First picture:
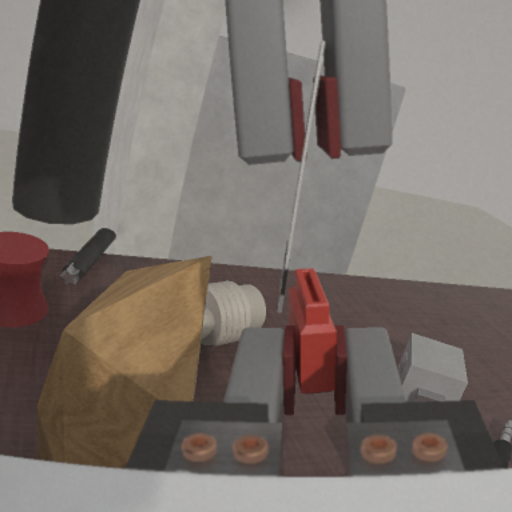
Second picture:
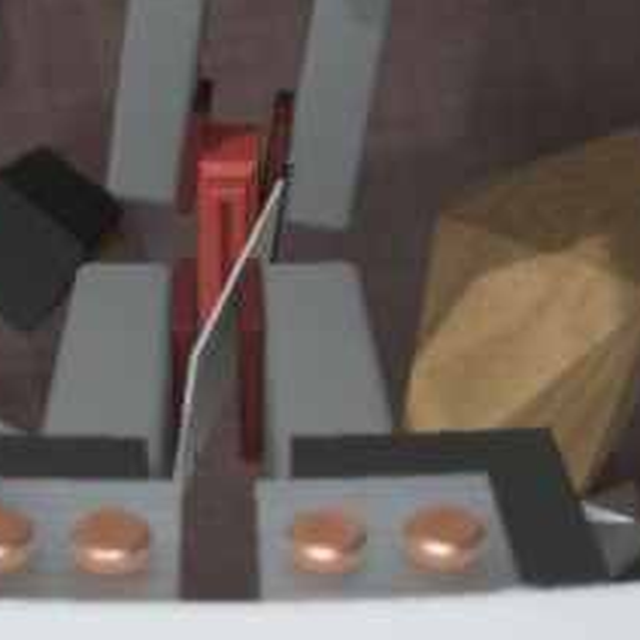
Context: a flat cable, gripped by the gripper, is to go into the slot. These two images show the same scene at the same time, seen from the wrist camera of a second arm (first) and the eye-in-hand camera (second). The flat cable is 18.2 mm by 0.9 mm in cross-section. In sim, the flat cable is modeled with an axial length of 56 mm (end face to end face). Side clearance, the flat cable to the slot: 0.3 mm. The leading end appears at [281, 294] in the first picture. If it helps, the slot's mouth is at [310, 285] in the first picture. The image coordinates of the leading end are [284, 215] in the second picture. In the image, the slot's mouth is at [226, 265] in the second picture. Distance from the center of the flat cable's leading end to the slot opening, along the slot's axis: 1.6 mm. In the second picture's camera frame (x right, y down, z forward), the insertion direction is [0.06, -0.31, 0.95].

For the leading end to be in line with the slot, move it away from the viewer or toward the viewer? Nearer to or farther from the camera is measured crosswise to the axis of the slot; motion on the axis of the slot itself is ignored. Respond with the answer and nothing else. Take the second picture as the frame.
away
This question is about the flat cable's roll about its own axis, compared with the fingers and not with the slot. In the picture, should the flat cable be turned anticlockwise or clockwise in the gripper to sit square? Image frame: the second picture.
anticlockwise
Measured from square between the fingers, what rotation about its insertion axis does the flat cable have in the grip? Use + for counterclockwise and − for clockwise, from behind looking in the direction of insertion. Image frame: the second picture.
-8°
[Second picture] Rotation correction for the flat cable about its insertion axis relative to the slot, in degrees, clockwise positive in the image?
-8
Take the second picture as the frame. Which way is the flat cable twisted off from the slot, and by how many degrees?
Clockwise, 8°
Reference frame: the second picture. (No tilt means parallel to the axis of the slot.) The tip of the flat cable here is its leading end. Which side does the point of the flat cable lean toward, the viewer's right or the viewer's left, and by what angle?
The viewer's right, 9°
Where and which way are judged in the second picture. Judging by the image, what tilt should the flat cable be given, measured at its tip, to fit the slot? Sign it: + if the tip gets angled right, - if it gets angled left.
-9°
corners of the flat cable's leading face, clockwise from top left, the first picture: [281, 279], [284, 279], [281, 312], [277, 312]
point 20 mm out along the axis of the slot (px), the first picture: [310, 205]
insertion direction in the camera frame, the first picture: [0.00, 0.93, 0.37]
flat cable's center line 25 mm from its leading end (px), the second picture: [247, 296]
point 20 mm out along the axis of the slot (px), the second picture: [217, 335]
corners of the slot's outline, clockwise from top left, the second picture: [220, 202], [231, 203], [231, 325], [221, 324]
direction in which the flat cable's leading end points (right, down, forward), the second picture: [0.22, -0.29, 0.93]
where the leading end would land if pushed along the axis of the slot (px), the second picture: [284, 210]
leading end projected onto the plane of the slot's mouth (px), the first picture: [281, 301]
